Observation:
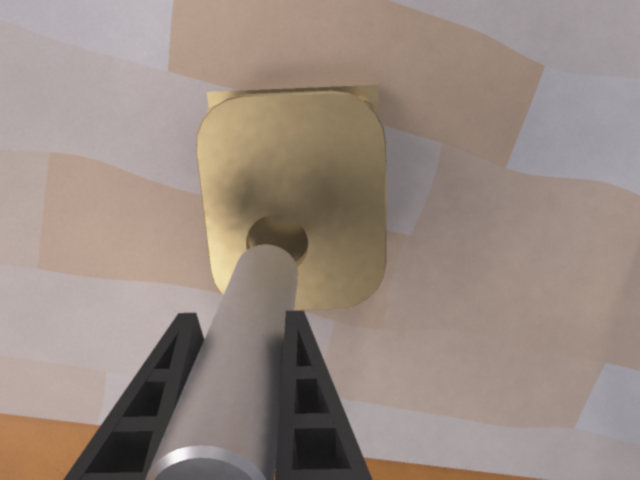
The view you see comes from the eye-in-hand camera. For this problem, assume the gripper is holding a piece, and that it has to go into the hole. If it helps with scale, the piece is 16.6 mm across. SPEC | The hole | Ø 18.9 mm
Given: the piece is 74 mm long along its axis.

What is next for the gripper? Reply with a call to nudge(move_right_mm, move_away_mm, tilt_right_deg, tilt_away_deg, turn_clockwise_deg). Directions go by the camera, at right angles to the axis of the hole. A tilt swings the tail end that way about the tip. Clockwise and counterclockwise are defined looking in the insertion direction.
nudge(0.7, -0.6, 0, 0, 0)
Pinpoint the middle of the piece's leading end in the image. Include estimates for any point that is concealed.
(267, 272)
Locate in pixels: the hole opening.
(277, 244)
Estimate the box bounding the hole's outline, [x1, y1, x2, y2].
[245, 214, 308, 273]
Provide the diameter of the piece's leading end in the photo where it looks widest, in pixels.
56 px
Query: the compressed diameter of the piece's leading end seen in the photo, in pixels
50 px
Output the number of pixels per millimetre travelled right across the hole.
3.3
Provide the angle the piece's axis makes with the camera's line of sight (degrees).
24 degrees
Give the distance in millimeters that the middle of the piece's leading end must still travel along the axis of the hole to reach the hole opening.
21 mm
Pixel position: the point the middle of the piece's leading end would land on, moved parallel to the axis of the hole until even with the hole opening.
(274, 245)
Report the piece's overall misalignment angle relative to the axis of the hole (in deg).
0 degrees
